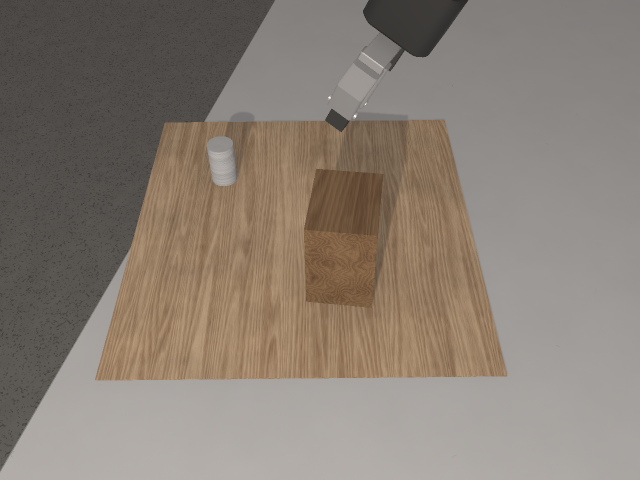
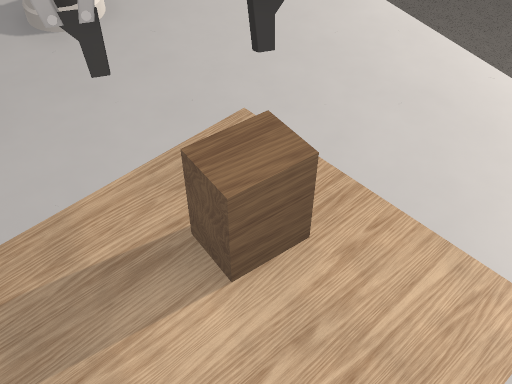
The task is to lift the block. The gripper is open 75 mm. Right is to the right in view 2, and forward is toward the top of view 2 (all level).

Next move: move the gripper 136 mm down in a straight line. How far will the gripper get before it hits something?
About 72 mm
